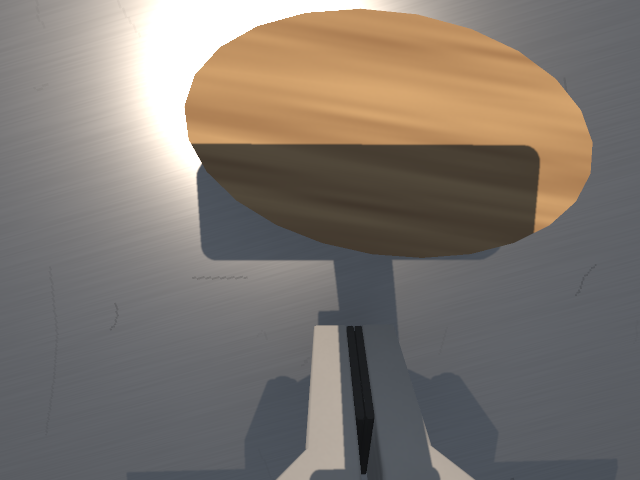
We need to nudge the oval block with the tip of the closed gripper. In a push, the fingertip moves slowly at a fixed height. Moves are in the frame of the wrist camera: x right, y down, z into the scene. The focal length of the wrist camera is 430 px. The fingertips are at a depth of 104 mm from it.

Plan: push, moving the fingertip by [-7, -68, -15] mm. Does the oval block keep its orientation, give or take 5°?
No

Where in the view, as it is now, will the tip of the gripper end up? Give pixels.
[322, 45]
